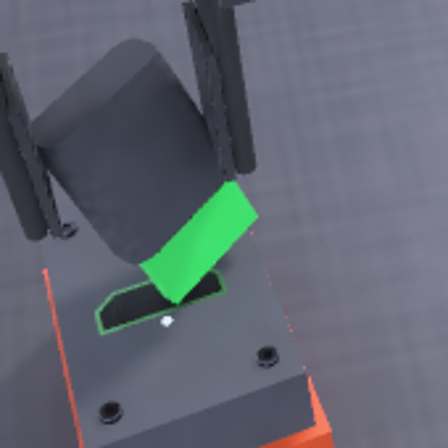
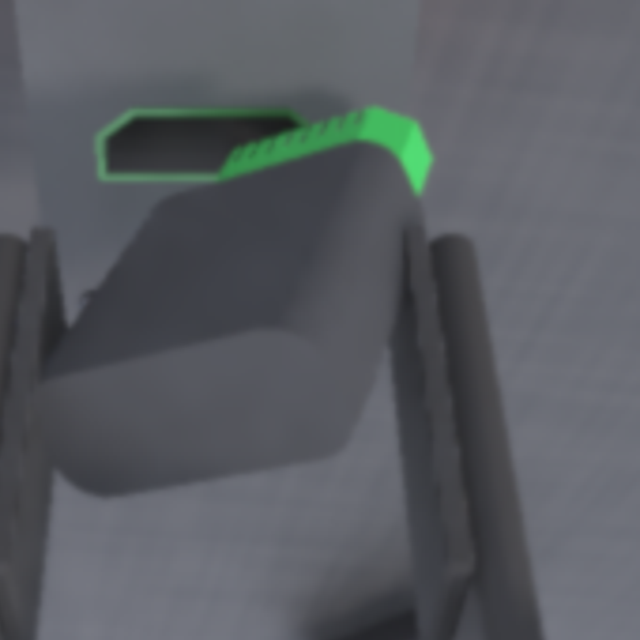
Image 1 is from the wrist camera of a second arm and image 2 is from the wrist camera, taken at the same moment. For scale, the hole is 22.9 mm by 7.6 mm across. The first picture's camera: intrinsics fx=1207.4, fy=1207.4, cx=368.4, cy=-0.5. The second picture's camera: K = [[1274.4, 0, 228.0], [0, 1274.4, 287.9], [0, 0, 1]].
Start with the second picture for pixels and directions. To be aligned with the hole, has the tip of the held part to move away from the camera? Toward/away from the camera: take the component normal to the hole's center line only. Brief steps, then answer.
The second picture: tip at [316, 157], hole at [211, 144]
The first picture: tip at [207, 254], hole at [159, 296]
Let g be the gap along the axis, d the offset away from the second picture's camera, and s the offset to the right in the second picture
s ≈ 10.8 mm
In the second picture it looks 1.1 mm out along the axis: 0.56 g + 0.83 d - 0.06 s = 1.1
In the first picture it looks 4.6 mm out along the axis: 0.66 g - 0.75 d + 0.05 s = 4.6
Solving: g = 4.8 mm, d = -1.2 mm
Final answer: yes
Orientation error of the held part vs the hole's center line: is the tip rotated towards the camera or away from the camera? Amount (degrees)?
away, 8°
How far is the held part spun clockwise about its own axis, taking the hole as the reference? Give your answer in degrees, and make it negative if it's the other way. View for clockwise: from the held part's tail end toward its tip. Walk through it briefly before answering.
Across its tip, its midline runs from [302, 127] to [329, 187]
Matched to the hole, that would run from [318, 126] to [314, 188]
So it's rolled about 27° counterclockwise
Final answer: -27
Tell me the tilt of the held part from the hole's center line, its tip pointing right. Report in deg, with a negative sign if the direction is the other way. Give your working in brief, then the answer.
Tip at [316, 157]
30 mm back along its center line: [234, 317]
If it were straight, that would be at [335, 361]
The difference has a component of 99.5 px left
At about 11.96 px/mm, that's 99.5 / 11.96 = 8.3 mm
Its tail end leans asin(8.3 / 30) = 16° that way, so its tip points right
Final answer: +16
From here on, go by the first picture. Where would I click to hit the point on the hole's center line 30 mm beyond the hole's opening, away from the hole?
[128, 184]
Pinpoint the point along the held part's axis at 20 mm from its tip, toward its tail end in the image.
[158, 184]
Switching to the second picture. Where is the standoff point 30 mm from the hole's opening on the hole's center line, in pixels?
[208, 336]
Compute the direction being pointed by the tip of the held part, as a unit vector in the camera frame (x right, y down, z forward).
[0.28, -0.52, 0.80]
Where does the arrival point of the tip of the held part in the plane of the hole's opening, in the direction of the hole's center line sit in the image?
[314, 131]
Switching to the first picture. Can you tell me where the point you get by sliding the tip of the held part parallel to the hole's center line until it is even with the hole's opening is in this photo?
[211, 271]
